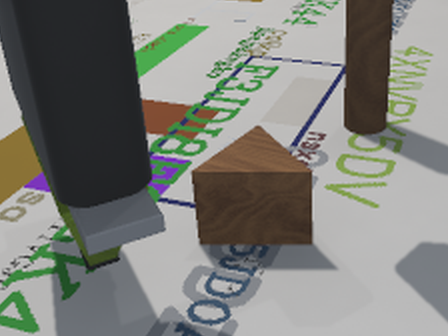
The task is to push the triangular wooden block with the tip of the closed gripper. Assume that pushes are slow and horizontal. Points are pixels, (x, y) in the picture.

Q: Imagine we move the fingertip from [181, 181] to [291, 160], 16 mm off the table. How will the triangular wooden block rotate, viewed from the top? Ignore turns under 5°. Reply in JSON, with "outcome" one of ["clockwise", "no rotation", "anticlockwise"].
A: {"outcome": "clockwise"}

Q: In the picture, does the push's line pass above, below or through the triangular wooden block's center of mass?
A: Above it

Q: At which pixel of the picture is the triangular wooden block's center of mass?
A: [255, 191]

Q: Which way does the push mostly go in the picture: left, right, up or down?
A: right
